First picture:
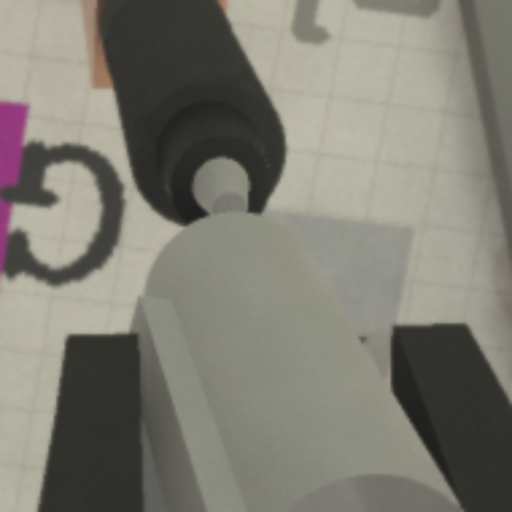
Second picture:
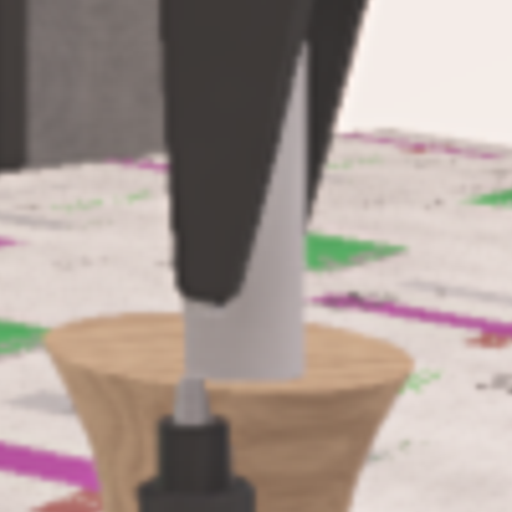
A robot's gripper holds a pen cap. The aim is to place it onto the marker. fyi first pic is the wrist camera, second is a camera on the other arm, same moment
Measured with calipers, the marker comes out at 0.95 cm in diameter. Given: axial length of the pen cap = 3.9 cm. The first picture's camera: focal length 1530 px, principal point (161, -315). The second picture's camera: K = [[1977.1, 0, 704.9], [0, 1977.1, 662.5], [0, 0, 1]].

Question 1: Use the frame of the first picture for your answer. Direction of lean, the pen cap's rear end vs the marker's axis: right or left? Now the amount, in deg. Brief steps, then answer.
Leading end at (230, 298)
20 mm back along its center line: (287, 426)
If it were straight, that would be at (271, 426)
The difference has a component of 15.2 px right
At about 14.91 px/mm, that's 15.2 / 14.91 = 1.0 mm
Its rear end leans asin(1.0 / 20) = 3° that way, so its leading end points left
Answer: right, 3 degrees
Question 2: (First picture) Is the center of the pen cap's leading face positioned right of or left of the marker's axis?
left
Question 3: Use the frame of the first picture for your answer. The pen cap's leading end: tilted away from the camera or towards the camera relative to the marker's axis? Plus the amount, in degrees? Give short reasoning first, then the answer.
Leading end at (230, 298)
20 mm back along its center line: (287, 426)
If it were straight, that would be at (271, 426)
The difference has a component of 5.8 px away from the camera
At about 14.36 px/mm, that's 5.8 / 14.36 = 0.4 mm
Its rear end leans asin(0.4 / 20) = 1° that way, so its leading end points towards the camera
Answer: towards, 1 degree
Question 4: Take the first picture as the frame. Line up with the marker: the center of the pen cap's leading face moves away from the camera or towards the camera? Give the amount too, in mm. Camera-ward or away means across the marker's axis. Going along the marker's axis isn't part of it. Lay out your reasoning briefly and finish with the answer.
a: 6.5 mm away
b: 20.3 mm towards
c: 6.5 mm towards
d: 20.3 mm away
The first picture: leading end at (230, 298), marker at (229, 209)
The second picture: leading end at (245, 373), marker at (190, 377)
Let g be the gap along the axis, d the offset away from the first picture's camera, and s the offset to the right in the first picture
s ≈ -2.3 mm
In the first picture it looks 6.3 mm out along the axis: 0.38 g + 0.92 d + 0.02 s = 6.3
In the second picture it looks 0.3 mm out along the axis: 0.98 g - 0.01 d + 0.2 s = 0.3
Solving: g = 0.8 mm, d = 6.5 mm
Answer: c
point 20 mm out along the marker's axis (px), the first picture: (271, 320)
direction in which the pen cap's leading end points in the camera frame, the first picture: [-0.15, -0.04, 0.99]
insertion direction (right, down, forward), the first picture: [-0.10, -0.04, 0.99]
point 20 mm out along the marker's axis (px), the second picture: (183, 209)
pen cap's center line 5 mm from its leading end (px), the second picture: (244, 332)
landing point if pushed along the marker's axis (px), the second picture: (245, 380)
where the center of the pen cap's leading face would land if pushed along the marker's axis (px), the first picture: (228, 293)
